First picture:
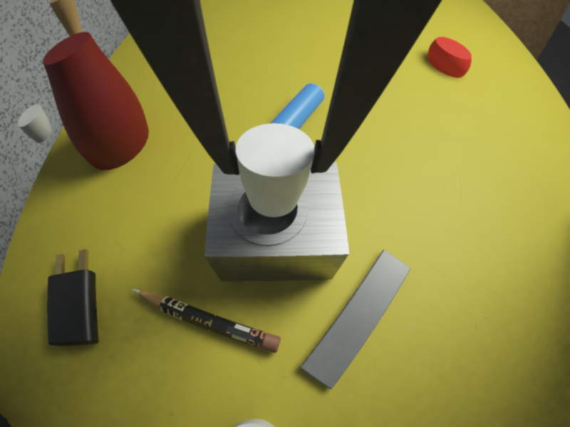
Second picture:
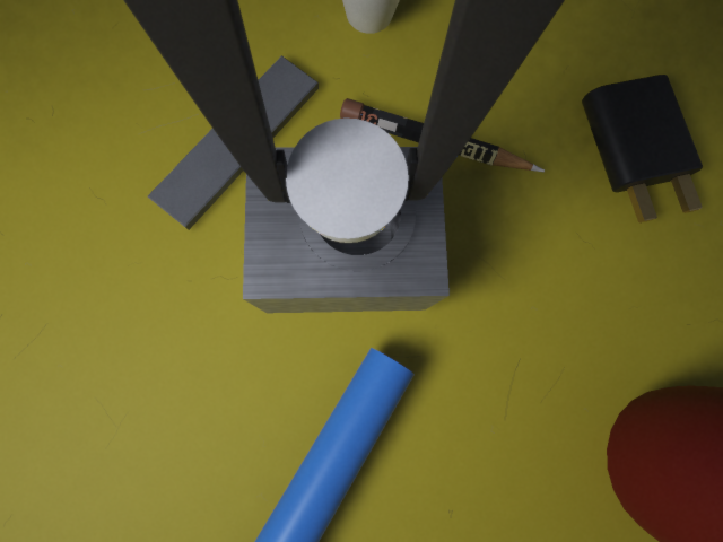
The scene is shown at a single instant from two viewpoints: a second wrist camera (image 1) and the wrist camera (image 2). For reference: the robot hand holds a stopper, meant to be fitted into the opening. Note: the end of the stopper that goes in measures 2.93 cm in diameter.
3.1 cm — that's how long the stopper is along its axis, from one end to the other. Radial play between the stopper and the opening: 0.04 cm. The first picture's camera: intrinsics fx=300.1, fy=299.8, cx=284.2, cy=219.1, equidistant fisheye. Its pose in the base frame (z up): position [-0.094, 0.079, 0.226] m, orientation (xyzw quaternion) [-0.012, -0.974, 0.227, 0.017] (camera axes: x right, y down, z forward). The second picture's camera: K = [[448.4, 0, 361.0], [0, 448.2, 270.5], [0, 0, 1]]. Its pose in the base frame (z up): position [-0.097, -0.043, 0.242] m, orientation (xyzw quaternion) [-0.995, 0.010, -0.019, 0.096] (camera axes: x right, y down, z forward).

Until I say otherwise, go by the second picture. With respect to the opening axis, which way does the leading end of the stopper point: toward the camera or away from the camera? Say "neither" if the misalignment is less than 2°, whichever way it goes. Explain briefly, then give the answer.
If it were straight, the stopper would be seen about 20° from end-on
It's seen about 12° from end-on
Its back end leans 20 - 12 = 8° toward the camera, so its leading end points away from the camera
=> Away
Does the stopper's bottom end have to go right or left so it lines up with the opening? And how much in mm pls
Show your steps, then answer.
Leading end at (349, 203), opening at (357, 213)
Gap along the axis ≈ 9.9 mm
Pushed straight in, it lands at (349, 213)
Its miss has a component of 8.3 px left
Scale that way ≈ 2.9 px/mm
Offset = 8.3 / 2.9 = 2.9 mm
=> Right, 2.9 mm
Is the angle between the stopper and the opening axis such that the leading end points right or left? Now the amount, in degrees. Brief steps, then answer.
Leading end at (349, 203)
30 mm back along its center line: (347, 179)
If it were straight, that would be at (350, 164)
The difference has a component of 2.4 px left
At about 3.89 px/mm, that's 2.4 / 3.89 = 0.6 mm
Its back end leans asin(0.6 / 30) = 1° that way, so its leading end points right
=> Right, 1°
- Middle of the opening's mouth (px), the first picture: (267, 207)
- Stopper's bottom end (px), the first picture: (273, 196)
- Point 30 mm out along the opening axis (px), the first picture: (266, 172)
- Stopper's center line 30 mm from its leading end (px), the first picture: (275, 150)
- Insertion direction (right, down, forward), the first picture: [-0.03, 0.44, 0.90]
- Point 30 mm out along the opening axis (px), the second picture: (360, 178)
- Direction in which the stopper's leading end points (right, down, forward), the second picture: [-0.01, 0.06, 1.00]
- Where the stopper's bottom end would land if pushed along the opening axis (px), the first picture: (273, 206)
